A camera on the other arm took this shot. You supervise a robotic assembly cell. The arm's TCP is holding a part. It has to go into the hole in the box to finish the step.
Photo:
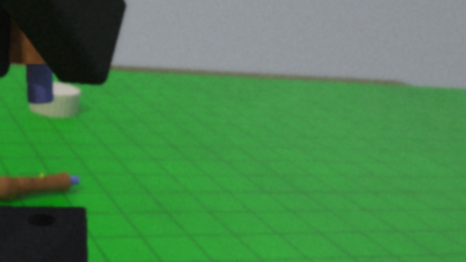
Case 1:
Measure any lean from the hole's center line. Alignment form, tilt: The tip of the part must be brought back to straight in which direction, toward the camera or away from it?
The tip must be brought back 6° away from the camera.
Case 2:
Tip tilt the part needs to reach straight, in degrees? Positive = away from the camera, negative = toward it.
+6°
